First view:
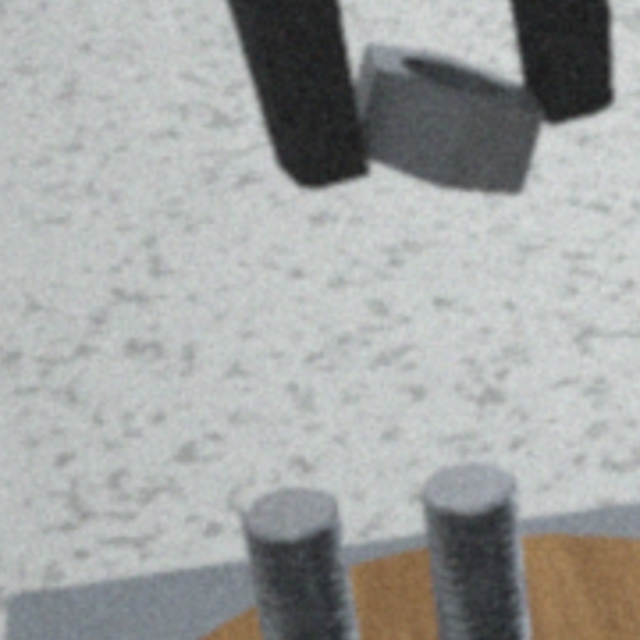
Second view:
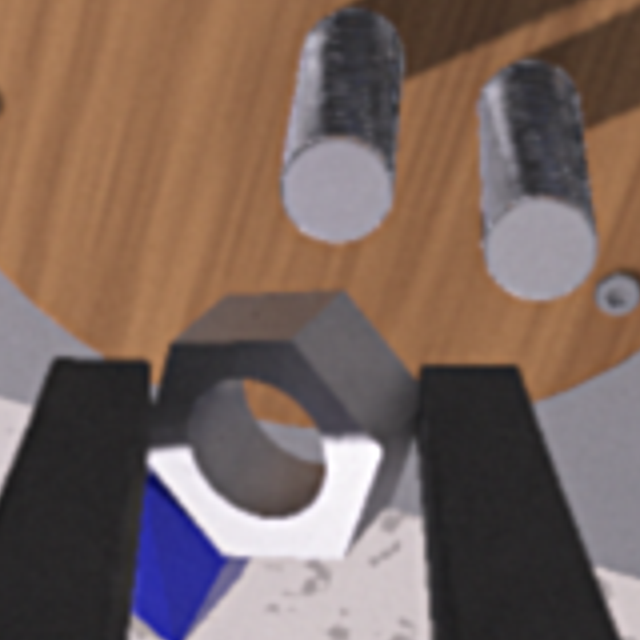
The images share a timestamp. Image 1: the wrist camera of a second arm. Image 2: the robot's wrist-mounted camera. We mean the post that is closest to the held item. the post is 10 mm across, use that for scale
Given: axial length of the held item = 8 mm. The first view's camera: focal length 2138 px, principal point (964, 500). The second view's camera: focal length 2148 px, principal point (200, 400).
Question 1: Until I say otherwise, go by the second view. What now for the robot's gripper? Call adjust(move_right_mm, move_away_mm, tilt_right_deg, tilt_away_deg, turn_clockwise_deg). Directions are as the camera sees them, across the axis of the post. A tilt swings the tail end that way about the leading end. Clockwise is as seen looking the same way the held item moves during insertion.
adjust(0.0, 0.2, 22, -2, 0)
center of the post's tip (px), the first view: (468, 485)
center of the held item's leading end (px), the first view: (432, 161)
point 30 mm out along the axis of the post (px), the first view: (439, 224)
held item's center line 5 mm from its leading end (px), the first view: (446, 112)
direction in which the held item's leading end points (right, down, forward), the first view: [-0.34, 0.89, 0.32]
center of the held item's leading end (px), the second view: (311, 396)
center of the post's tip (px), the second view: (336, 191)
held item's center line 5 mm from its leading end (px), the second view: (279, 427)
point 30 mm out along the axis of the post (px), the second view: (316, 354)
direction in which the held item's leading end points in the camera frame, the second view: [0.47, -0.43, 0.77]
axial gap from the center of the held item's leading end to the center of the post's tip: 36.7 mm
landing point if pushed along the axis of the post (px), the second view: (336, 189)
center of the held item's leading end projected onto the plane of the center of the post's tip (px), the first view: (468, 485)
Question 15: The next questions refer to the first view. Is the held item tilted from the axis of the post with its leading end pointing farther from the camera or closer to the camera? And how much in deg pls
7.8° closer
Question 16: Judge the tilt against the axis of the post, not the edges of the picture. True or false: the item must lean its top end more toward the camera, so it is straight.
True
